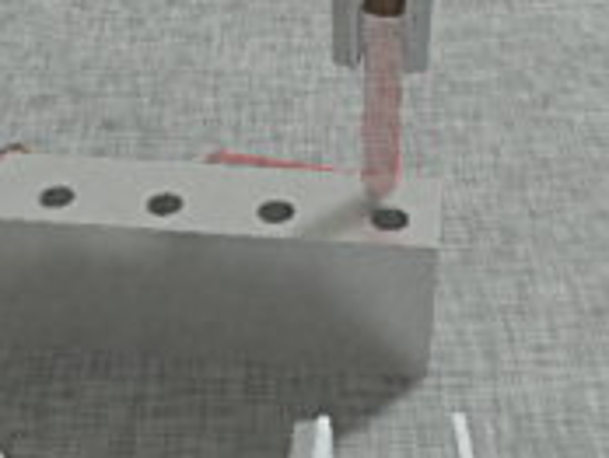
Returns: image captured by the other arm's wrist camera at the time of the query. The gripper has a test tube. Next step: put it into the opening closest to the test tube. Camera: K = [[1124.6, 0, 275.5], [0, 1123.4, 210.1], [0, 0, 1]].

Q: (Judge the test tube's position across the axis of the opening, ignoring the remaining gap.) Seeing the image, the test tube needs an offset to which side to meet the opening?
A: The right

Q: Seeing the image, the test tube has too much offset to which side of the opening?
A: The left

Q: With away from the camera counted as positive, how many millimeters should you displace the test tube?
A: -8.7 mm

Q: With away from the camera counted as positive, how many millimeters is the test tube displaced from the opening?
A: 8.7 mm
